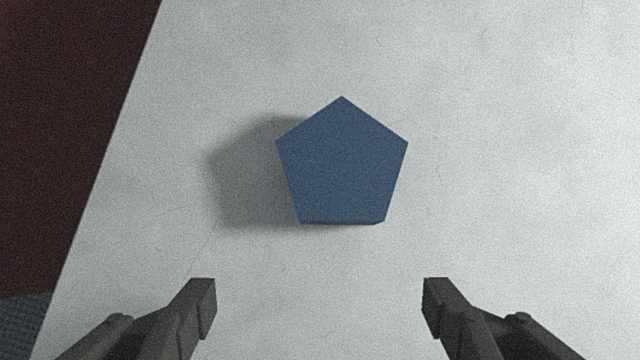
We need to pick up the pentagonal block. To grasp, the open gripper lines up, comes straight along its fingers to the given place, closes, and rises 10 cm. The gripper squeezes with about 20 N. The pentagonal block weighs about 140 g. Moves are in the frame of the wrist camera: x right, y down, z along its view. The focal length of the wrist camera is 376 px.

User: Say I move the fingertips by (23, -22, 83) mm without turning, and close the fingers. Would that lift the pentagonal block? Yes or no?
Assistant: Yes

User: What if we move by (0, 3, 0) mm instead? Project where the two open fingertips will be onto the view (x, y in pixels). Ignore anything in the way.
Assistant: (216, 302) and (422, 301)

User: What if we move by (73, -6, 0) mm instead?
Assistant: (408, 278) and (614, 277)

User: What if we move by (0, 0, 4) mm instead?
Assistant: (219, 291) and (419, 290)
